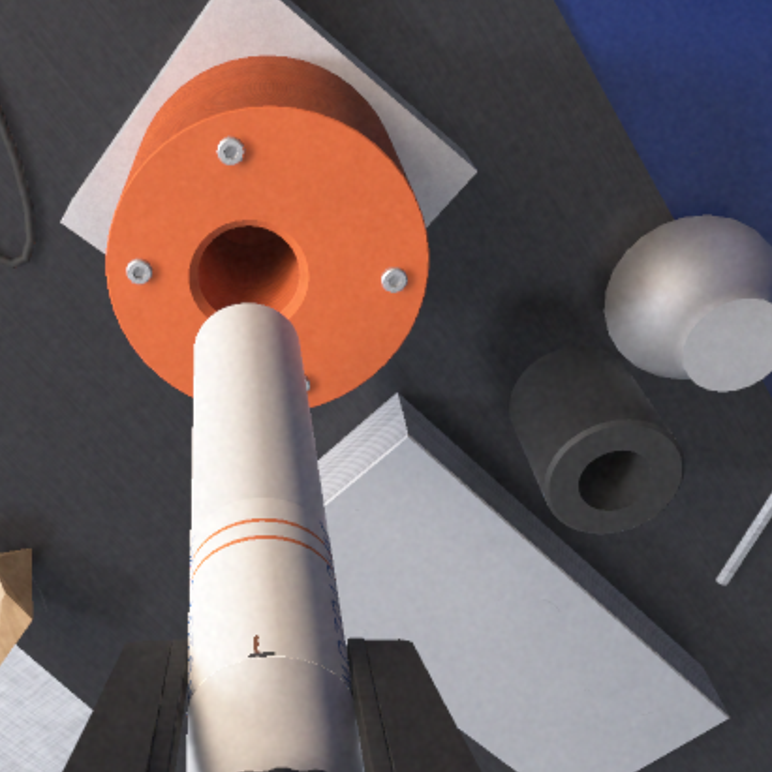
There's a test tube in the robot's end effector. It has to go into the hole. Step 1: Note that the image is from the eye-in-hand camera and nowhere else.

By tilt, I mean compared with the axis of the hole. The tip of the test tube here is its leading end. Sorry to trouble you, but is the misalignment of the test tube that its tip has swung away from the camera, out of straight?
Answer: No
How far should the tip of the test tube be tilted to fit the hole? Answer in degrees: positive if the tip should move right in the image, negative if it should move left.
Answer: +2°
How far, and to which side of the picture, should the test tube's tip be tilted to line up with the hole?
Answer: 2° to the right
